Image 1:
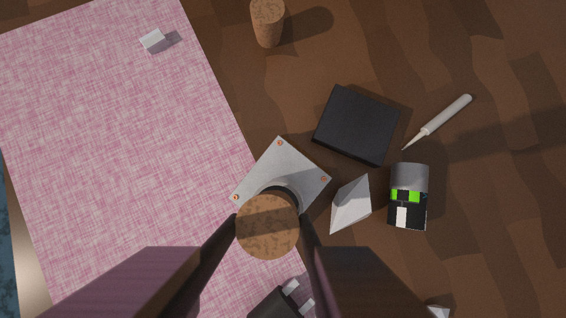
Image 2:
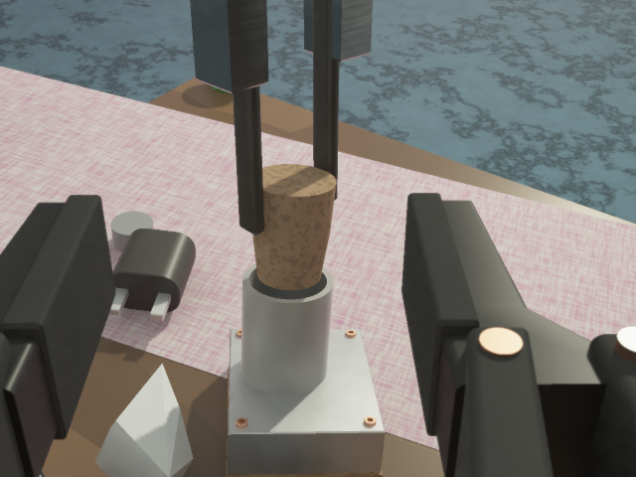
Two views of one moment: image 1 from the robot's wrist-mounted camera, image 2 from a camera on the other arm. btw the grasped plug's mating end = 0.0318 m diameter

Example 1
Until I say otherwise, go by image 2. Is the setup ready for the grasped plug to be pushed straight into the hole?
Yes. It's lined up and straight, so push it straight in.
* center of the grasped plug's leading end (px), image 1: x=275, y=209
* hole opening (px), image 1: x=276, y=208
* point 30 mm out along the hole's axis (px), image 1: x=271, y=219
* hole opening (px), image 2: x=288, y=279
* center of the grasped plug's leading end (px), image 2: x=289, y=274
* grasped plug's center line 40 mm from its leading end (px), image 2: x=293, y=185
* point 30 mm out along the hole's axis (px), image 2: x=291, y=214
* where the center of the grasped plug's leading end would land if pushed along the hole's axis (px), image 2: x=288, y=279
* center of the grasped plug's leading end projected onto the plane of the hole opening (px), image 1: x=275, y=208
